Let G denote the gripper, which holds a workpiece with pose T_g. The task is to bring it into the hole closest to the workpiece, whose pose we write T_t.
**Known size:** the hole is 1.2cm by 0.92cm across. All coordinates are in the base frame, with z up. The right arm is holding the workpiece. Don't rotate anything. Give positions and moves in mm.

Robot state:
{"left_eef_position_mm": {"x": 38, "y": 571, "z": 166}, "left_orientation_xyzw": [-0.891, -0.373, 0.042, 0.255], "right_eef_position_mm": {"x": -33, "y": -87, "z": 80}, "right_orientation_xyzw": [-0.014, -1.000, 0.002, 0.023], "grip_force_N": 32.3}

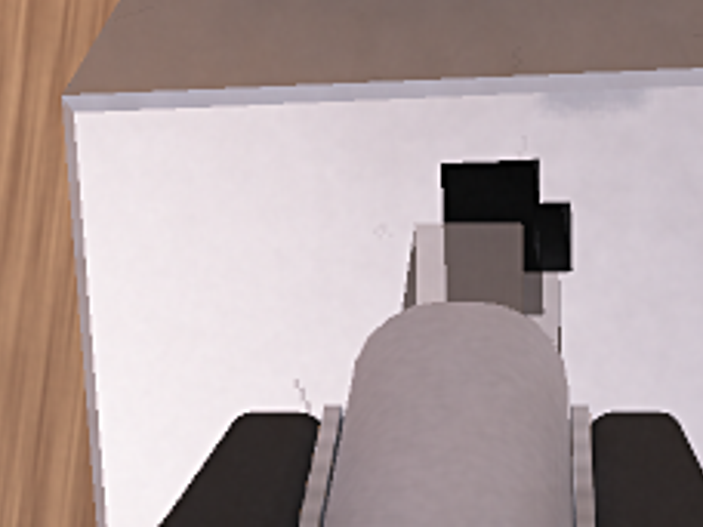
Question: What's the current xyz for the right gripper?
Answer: {"x": -33, "y": -87, "z": 80}
